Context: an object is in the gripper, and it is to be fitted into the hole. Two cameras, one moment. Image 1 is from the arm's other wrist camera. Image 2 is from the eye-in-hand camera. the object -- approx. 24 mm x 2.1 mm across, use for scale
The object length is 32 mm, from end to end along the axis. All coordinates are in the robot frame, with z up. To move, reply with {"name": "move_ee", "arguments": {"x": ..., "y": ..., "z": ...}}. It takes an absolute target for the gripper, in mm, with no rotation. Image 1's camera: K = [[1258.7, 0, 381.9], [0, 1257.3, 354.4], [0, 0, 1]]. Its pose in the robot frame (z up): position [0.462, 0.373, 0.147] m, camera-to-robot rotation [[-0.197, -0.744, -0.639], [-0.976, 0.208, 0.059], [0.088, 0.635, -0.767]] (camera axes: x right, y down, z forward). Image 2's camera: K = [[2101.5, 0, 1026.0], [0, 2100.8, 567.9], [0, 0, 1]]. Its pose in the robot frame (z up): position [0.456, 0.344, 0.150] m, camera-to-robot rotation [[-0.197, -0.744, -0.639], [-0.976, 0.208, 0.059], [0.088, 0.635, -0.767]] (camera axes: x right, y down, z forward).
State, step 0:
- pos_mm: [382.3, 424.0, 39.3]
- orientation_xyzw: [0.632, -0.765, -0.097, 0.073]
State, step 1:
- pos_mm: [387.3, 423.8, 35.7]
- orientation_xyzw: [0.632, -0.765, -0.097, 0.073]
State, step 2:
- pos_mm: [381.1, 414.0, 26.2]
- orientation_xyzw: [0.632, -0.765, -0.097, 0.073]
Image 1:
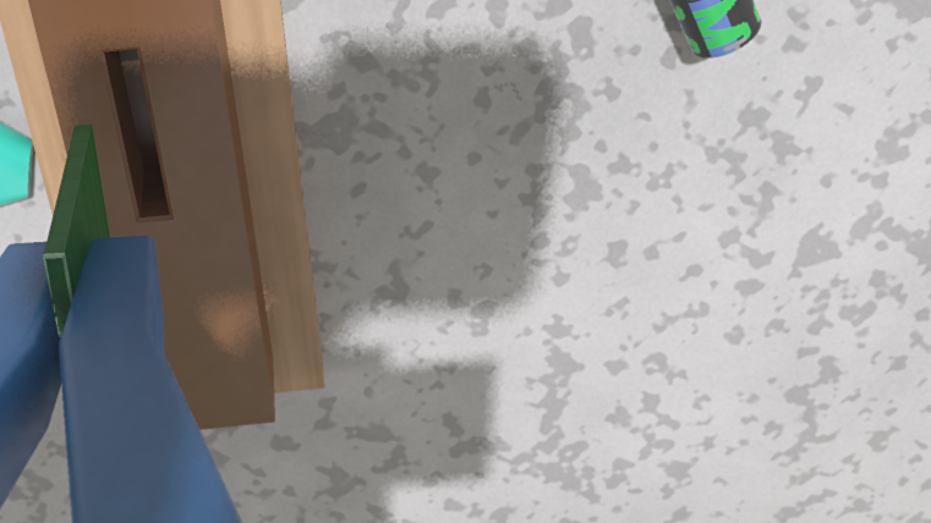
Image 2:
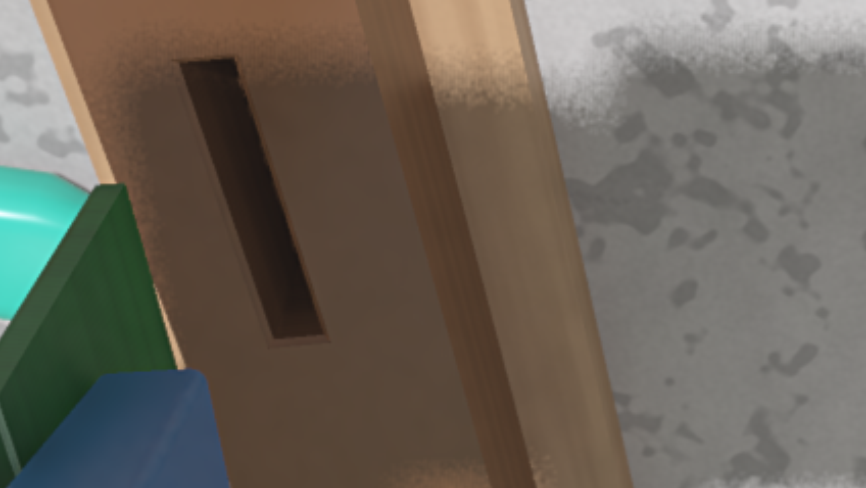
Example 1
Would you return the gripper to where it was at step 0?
{"name": "move_ee", "arguments": {"x": 382.3, "y": 424.0, "z": 39.3}}

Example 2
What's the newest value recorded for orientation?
[0.632, -0.765, -0.097, 0.073]

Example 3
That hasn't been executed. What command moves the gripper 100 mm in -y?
{"name": "move_ee", "arguments": {"x": 381.1, "y": 314.0, "z": 26.2}}
